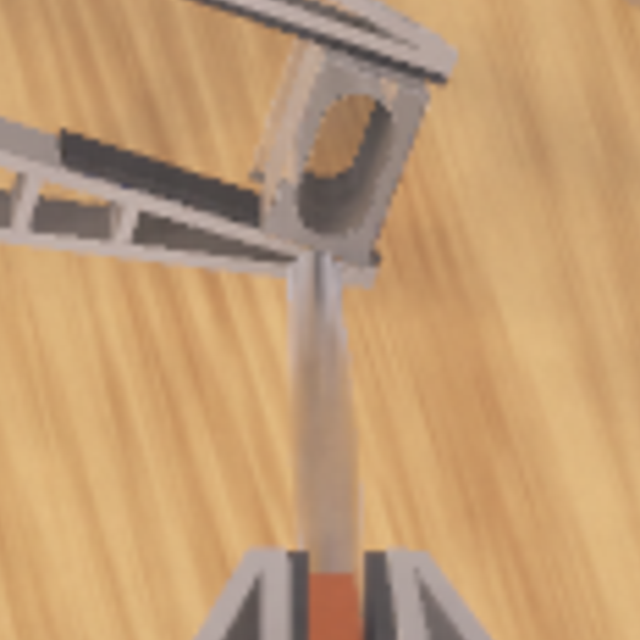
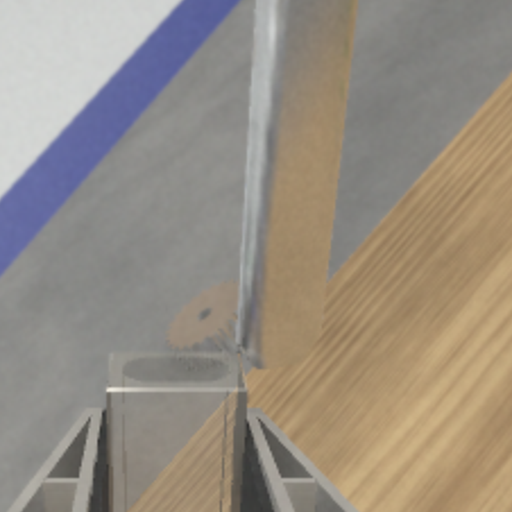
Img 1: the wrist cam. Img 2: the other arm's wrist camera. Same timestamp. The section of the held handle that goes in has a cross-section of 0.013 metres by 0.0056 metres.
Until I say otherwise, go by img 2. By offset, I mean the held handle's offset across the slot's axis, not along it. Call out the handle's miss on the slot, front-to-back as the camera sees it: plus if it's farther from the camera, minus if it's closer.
+3.6 mm
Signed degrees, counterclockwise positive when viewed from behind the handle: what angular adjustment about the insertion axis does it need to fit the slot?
-23
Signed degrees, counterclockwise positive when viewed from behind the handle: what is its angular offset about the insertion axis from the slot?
+23
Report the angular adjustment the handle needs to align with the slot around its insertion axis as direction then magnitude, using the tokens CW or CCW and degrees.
CW 23
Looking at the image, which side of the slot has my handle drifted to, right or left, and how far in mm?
Right, 14.4 mm
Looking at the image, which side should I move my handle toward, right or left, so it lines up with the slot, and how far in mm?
Left, 14.4 mm
